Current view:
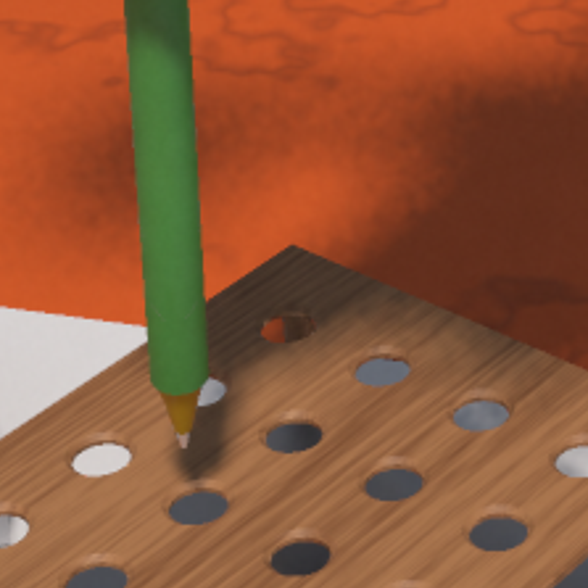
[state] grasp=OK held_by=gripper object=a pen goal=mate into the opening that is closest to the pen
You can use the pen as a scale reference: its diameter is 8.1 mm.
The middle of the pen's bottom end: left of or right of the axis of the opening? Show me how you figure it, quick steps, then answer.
Lower end at (184,446), opening at (198,501)
Gap along the axis ≈ 12.3 mm
Pushed straight in, it lands at (191,514)
Its miss has a component of 7.7 px left
Scale that way ≈ 7.14 px/mm
Offset = 7.7 / 7.14 = 1.1 mm
So: Left
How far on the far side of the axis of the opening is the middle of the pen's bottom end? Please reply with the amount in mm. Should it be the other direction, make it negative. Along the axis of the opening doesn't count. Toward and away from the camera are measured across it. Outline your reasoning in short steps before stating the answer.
Lower end at (184,446), opening at (198,501)
Gap along the axis ≈ 12.3 mm
Pushed straight in, it lands at (191,514)
Its miss has a component of 11.5 px towards the camera
Scale that way ≈ 4.34 px/mm
Offset = 11.5 / 4.34 = 2.6 mm
So: -2.6
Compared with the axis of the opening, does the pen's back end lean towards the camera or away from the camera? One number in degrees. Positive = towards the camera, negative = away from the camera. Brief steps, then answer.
If it were straight, the pen would be seen about 53° from end-on
It's seen about 46° from end-on
Its back end leans 53 - 46 = 7° towards the camera, so its lower end points away from the camera
So: 7
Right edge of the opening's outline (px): (228,497)
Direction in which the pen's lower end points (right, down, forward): [-0.09, 0.83, 0.55]
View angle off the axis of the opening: 52°
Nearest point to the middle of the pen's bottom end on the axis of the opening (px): (190,433)
